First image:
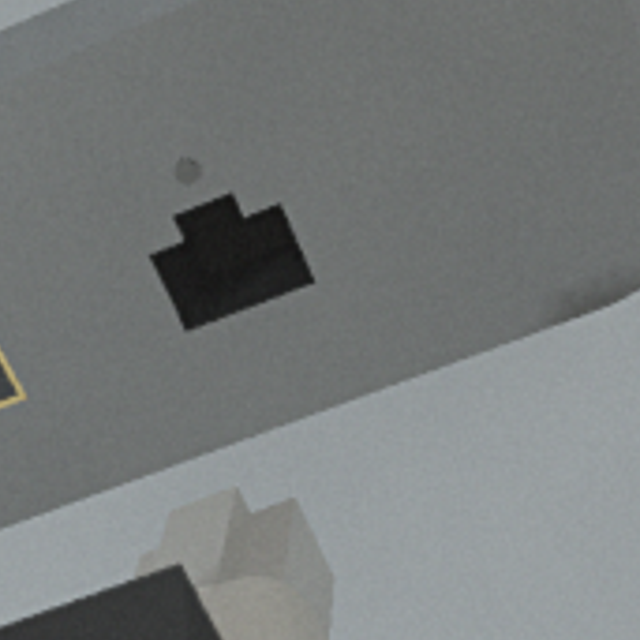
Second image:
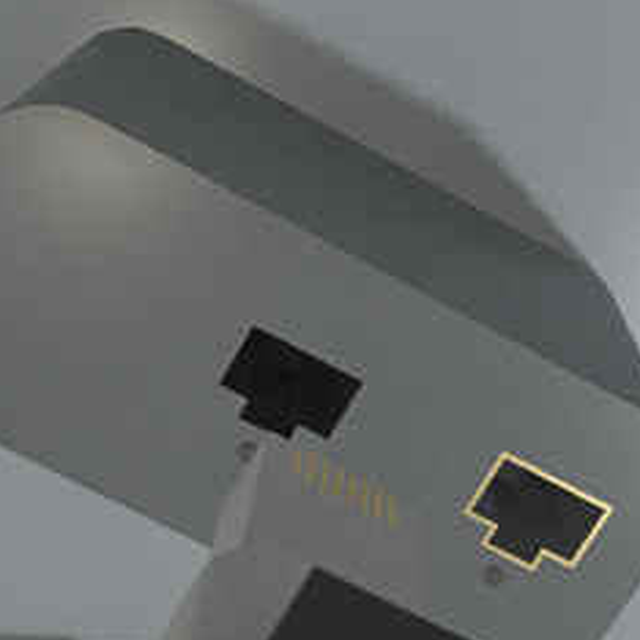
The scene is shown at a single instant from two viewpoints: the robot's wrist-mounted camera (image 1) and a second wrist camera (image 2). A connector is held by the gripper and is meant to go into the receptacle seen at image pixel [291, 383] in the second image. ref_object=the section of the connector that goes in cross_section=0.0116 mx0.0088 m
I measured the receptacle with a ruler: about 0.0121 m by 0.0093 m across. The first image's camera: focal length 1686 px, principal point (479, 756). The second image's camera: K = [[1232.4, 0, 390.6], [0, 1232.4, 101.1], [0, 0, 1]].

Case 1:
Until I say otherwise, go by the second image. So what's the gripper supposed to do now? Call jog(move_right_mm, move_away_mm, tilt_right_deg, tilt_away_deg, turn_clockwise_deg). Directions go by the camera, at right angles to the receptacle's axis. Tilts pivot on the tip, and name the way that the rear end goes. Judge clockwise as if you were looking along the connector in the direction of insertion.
jog(-3.5, 9.2, 2, 0, 0)
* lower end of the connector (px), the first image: (238, 564)
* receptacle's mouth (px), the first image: (232, 268)
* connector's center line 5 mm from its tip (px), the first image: (232, 598)
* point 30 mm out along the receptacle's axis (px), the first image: (182, 409)
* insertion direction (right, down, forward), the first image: [0.00, -0.56, 0.83]
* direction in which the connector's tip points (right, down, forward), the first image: [-0.03, -0.54, 0.84]
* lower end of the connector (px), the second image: (322, 507)
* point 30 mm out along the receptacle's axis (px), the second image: (264, 570)
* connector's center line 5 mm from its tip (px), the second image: (316, 550)
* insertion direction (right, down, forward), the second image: [-0.01, -0.24, 0.97]
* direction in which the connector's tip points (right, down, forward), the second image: [0.02, -0.23, 0.97]
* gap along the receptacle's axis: 0.0357 m
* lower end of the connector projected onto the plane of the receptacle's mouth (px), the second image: (337, 298)
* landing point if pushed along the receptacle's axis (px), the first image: (285, 372)
